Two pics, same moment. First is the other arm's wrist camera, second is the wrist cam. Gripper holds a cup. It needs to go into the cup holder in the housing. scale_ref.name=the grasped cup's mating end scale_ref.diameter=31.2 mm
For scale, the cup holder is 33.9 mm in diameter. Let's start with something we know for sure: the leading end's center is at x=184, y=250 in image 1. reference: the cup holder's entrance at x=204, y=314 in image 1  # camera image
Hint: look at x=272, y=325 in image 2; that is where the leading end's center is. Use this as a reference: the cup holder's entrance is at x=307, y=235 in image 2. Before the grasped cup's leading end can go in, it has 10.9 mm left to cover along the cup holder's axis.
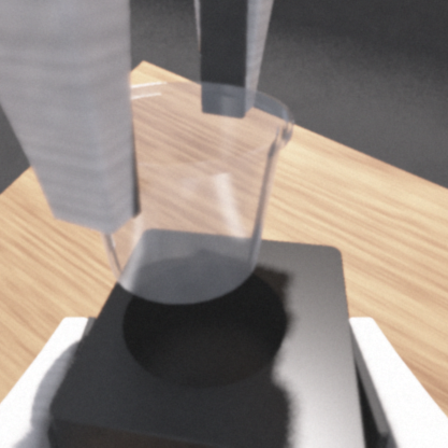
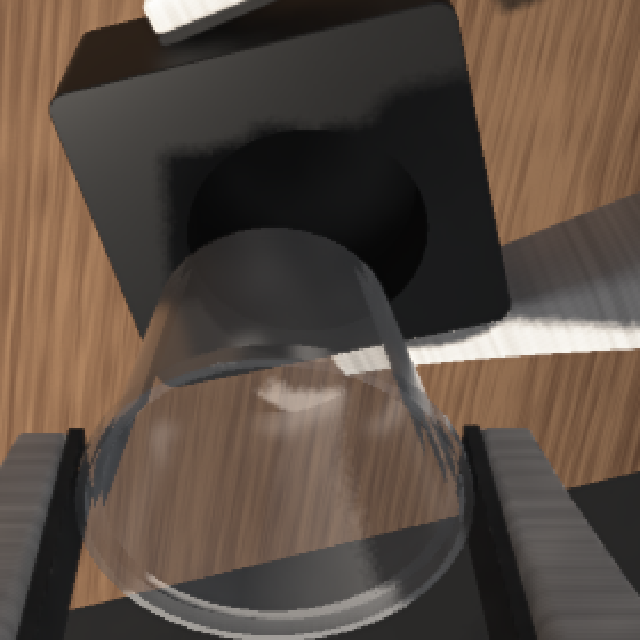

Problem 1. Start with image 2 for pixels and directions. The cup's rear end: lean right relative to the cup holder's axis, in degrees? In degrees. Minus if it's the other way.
0

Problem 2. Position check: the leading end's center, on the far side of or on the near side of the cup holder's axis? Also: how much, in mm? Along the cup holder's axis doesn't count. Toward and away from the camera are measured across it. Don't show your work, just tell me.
Far side, 7 mm

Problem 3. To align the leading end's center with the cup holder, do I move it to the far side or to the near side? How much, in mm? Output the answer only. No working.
Near side, 7 mm

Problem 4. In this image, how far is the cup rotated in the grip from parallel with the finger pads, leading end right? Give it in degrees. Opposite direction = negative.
0
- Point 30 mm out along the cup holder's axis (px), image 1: x=202, y=190
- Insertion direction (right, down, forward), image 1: [0.00, 0.90, 0.44]
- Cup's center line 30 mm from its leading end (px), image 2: x=274, y=507
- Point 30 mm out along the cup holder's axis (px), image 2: x=318, y=383
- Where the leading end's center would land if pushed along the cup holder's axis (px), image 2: x=272, y=276
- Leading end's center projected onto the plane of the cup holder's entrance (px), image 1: x=186, y=289

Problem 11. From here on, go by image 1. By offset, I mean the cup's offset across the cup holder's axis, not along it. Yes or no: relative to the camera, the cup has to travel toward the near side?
Yes

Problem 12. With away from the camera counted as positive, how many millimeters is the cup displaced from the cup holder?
8 mm
